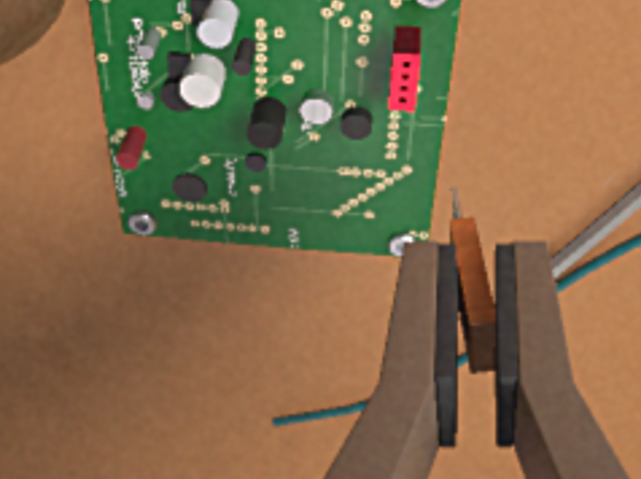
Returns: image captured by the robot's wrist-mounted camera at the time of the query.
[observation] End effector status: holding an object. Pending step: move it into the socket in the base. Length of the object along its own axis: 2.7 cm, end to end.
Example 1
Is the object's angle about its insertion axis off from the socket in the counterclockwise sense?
Yes.
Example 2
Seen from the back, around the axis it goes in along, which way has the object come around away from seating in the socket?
Counterclockwise
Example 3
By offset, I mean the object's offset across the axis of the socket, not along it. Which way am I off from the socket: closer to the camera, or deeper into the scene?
Deeper into the scene.
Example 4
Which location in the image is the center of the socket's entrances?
(404, 83)
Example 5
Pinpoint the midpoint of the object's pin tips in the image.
(454, 206)
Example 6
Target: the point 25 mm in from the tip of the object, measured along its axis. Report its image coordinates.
(481, 338)
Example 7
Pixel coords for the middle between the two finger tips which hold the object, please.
(475, 281)
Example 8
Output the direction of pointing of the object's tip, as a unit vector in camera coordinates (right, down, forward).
[-0.14, -0.60, 0.79]
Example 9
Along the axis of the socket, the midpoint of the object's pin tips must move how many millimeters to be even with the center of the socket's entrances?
28.8 mm
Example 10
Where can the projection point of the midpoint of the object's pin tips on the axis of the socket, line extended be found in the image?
(400, 199)
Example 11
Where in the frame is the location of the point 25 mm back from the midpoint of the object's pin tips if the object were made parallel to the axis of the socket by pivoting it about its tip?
(458, 339)
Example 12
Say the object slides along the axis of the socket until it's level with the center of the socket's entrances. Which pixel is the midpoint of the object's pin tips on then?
(450, 89)
